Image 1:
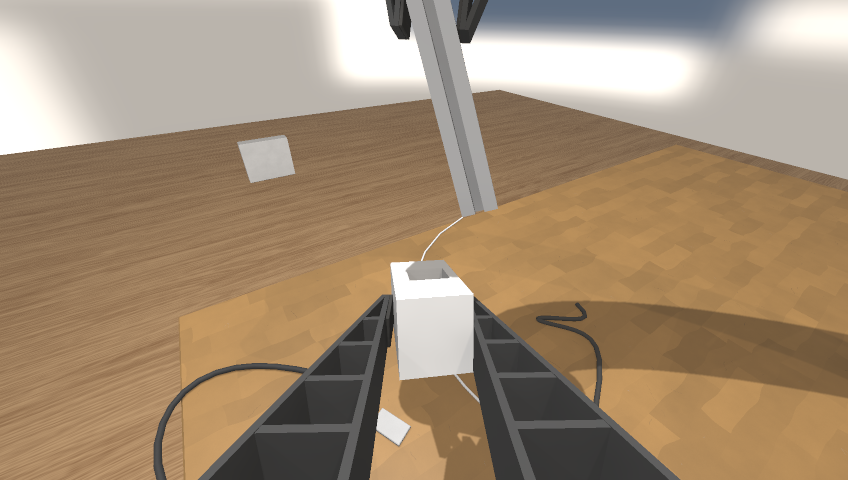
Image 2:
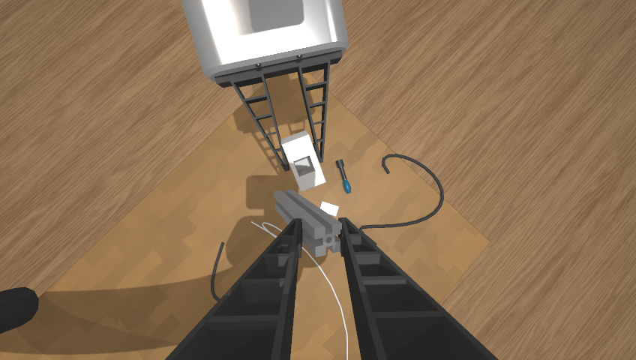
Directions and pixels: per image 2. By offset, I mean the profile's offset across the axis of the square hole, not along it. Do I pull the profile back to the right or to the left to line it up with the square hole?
right
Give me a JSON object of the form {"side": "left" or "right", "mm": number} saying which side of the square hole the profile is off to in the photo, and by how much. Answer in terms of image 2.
{"side": "left", "mm": 23.8}
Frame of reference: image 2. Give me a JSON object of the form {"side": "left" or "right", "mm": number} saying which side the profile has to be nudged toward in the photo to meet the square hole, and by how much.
{"side": "right", "mm": 23.8}
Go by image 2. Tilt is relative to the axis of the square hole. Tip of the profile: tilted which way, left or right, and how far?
15° to the left
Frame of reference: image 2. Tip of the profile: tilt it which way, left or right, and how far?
15° to the right
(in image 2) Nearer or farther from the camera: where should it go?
nearer
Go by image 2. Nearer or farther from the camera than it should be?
farther
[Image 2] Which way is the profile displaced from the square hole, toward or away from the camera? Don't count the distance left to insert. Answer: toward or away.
away
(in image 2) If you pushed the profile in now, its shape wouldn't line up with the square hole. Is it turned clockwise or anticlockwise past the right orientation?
It's turned clockwise past it.
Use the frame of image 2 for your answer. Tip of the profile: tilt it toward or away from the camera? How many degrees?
Toward, 5°
